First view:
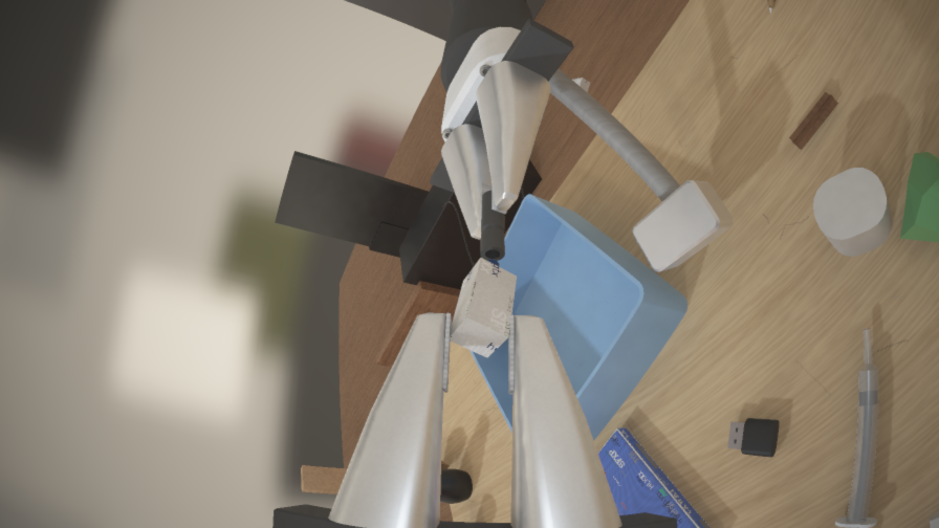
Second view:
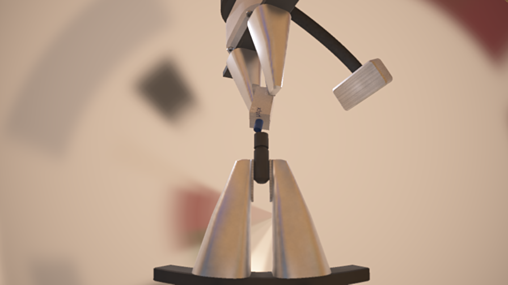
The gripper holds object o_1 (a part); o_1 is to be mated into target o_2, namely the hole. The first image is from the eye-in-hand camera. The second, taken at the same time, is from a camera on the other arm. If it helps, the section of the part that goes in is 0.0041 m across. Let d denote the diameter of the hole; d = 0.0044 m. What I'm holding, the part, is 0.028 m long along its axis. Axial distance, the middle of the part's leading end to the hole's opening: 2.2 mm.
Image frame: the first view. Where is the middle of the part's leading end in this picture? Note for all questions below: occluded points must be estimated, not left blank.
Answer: [492, 264]
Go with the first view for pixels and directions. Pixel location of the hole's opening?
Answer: [492, 254]
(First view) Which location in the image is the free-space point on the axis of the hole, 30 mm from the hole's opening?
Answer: [491, 351]
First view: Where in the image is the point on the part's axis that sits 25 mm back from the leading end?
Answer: [479, 330]
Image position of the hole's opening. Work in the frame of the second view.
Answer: [261, 135]
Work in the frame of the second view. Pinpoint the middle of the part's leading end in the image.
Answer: [257, 130]
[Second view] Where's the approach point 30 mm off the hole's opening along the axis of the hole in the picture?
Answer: [260, 87]
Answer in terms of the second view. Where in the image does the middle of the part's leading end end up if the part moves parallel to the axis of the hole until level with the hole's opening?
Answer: [257, 134]
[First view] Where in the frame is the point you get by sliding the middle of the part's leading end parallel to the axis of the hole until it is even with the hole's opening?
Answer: [492, 258]
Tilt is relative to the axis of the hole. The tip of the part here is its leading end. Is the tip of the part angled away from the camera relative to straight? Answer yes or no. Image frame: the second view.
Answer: no
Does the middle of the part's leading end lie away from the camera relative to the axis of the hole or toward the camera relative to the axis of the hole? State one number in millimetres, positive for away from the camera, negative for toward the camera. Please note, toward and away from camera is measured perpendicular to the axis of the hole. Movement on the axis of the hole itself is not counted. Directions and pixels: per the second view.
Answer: -1.0
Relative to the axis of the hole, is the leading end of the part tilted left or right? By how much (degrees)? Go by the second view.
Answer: Left, 10 degrees
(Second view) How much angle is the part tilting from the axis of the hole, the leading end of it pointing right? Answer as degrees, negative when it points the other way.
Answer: -10
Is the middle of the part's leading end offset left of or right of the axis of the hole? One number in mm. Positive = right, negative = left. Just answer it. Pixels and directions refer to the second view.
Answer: -1.8
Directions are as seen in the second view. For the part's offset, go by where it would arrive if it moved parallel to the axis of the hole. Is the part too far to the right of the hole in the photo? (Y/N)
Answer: N
